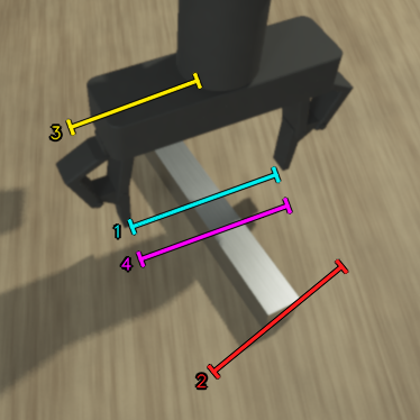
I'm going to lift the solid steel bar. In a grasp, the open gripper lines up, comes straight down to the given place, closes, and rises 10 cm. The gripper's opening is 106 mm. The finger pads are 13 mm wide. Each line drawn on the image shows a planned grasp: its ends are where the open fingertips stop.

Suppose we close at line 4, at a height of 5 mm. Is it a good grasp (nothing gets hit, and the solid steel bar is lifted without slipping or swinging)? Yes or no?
Yes
